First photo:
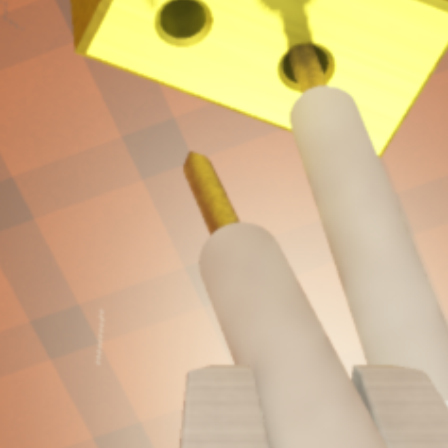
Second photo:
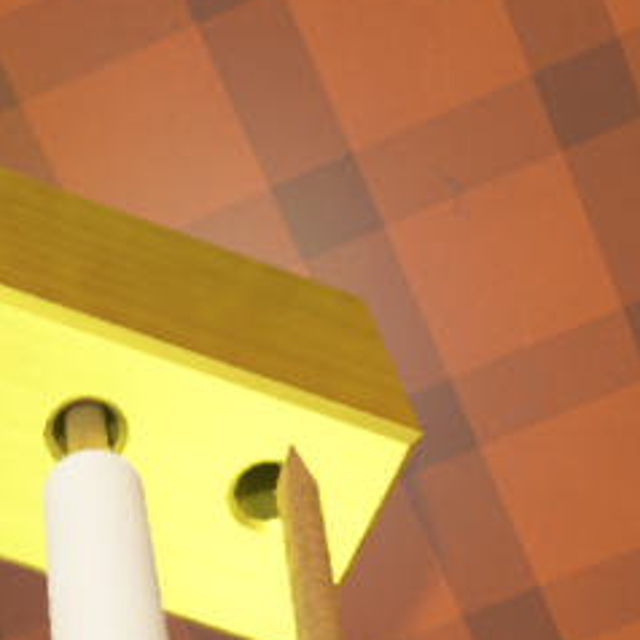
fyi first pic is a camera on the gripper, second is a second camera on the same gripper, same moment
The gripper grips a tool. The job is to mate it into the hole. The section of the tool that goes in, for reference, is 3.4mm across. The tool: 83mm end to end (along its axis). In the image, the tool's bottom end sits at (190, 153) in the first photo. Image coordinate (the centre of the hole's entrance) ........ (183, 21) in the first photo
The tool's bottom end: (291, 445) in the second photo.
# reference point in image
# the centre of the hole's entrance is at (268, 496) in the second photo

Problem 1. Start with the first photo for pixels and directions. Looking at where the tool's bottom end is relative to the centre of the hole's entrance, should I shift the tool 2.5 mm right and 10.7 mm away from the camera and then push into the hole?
Not yet. That move goes the wrong way. Tilt the tool's back end 5° left and 14° away from the camera, pivoting on its tip. Move the tool 2.5 mm right and 10.7 mm towards the camera. Then slide it straight in.
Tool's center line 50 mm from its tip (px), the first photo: (284, 358)
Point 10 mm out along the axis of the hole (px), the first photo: (193, 64)
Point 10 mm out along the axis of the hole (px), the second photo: (285, 556)
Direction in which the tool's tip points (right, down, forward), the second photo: [0.02, -0.61, 0.79]
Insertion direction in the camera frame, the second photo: [0.00, -0.38, 0.92]
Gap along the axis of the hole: 11.8 mm
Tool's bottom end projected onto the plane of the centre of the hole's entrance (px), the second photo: (271, 380)
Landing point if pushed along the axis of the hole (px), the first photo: (179, 98)
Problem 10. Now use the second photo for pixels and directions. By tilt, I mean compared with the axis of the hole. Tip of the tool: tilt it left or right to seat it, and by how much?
Left by 6°
